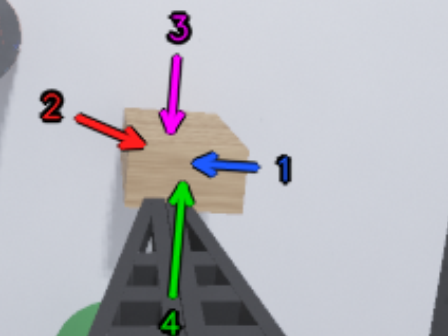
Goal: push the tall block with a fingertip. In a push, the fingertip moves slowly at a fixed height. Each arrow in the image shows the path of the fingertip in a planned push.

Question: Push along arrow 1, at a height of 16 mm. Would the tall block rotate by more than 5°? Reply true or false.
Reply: true
